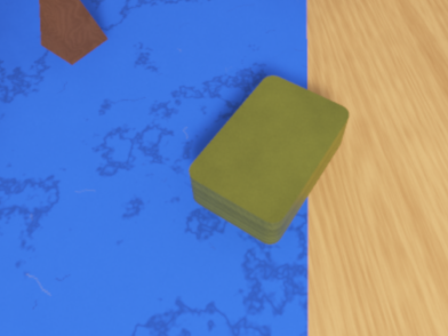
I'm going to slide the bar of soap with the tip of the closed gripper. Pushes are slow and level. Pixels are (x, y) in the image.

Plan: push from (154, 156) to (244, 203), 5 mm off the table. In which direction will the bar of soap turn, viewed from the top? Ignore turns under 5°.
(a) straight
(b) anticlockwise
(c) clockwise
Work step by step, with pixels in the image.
In the image, it goes mostly right.
The center of mass is at (271, 153). Projected to the push's height, it's at (270, 161).
The push's line passes below the center of mass.
Pushing right, below the center of mass, turns it counterclockwise.
Answer: b
